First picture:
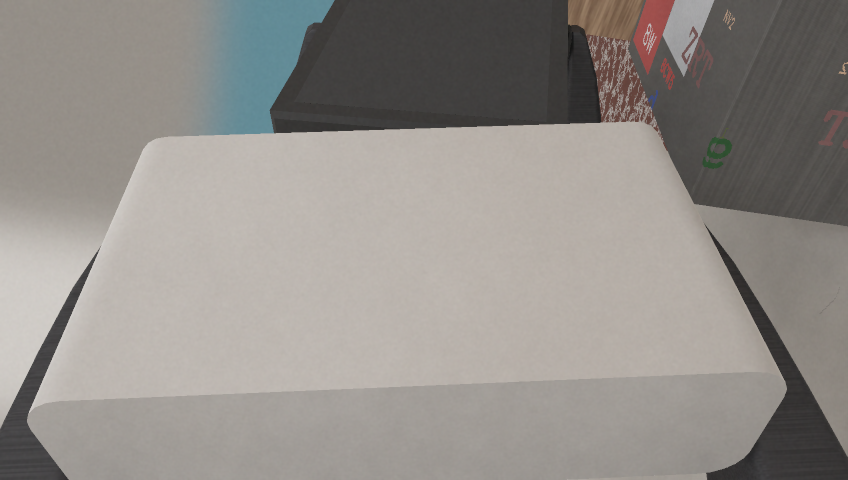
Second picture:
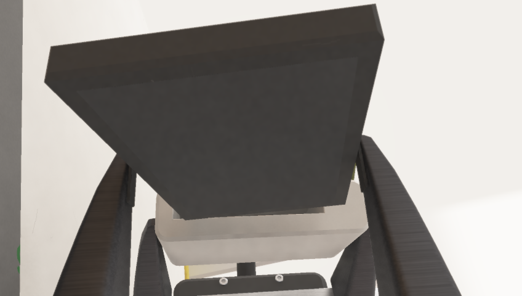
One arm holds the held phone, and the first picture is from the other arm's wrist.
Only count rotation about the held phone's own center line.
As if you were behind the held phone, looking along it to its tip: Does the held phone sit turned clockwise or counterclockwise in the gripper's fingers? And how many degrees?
0°

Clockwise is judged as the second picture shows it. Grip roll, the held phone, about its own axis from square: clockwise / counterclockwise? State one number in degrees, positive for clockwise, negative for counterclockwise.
0
